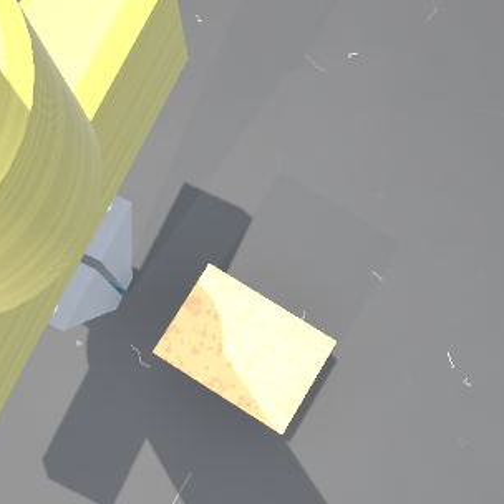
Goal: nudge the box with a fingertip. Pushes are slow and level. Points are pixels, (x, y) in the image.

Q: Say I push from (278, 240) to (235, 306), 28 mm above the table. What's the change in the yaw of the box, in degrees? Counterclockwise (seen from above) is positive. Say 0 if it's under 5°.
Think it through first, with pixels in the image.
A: In the image, it goes mostly down.
The center of mass is at (245, 349).
The push's line passes left of the center of mass.
Pushing down, left of the center of mass, turns it counterclockwise.
Answer: 18
